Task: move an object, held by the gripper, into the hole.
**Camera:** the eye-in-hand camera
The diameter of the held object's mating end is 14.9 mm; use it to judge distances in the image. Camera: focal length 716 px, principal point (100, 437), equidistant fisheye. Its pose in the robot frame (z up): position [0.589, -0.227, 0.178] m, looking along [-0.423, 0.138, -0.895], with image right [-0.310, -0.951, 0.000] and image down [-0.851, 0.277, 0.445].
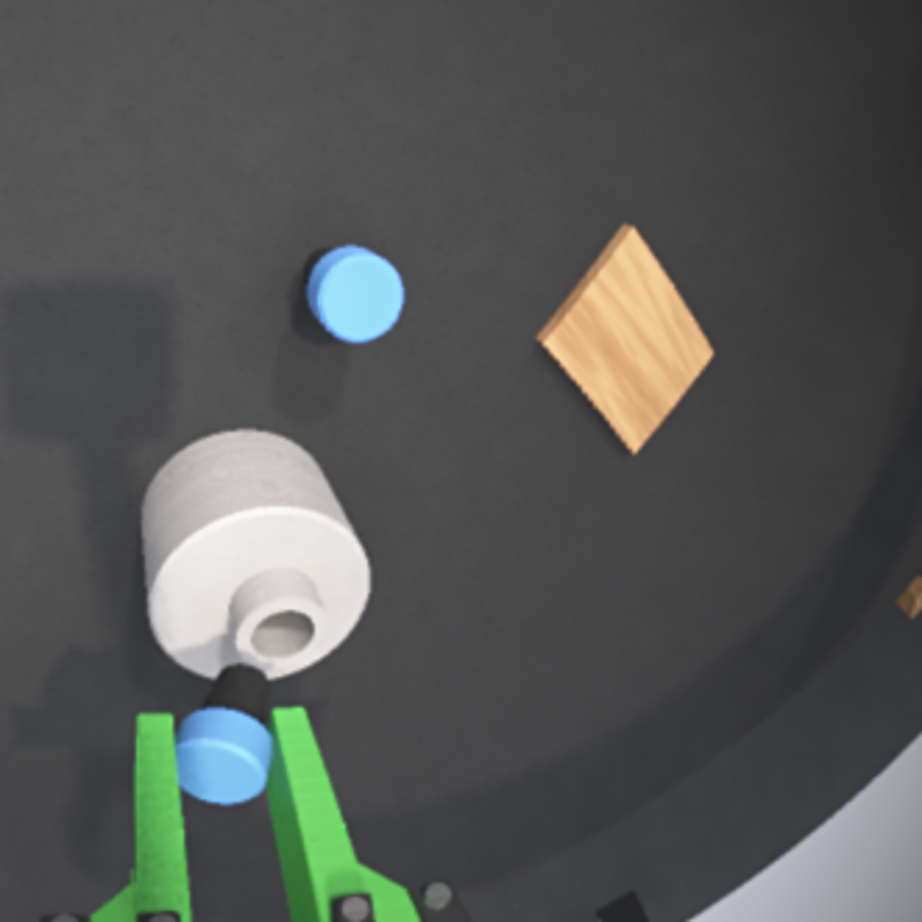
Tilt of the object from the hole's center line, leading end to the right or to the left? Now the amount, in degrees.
right, 19.5 degrees

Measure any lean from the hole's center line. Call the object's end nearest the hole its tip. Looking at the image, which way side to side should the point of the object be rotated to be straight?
Left

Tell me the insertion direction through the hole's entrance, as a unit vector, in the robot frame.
[0.00, 0.00, -1.00]

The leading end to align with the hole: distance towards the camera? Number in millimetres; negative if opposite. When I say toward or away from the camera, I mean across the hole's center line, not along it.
2.6

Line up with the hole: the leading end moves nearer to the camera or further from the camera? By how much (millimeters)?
nearer, 2.6 mm

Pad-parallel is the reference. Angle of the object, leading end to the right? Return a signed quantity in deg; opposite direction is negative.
20.6

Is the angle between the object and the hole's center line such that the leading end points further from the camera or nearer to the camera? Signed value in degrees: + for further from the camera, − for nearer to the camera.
6.7

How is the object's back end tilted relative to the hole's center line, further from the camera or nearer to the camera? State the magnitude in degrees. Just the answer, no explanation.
nearer, 6.7 degrees

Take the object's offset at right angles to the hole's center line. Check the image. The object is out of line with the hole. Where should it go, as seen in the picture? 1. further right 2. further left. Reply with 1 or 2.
1
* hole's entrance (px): (283, 635)
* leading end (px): (243, 683)
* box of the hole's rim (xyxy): [251, 610, 315, 659]
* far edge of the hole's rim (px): (288, 657)
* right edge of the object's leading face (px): (270, 682)
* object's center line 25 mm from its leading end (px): (218, 764)
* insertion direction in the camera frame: [0.00, -0.45, 0.90]
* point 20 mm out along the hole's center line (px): (300, 695)
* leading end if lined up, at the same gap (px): (291, 663)
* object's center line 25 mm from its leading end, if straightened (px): (261, 767)
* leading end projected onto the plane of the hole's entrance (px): (237, 655)
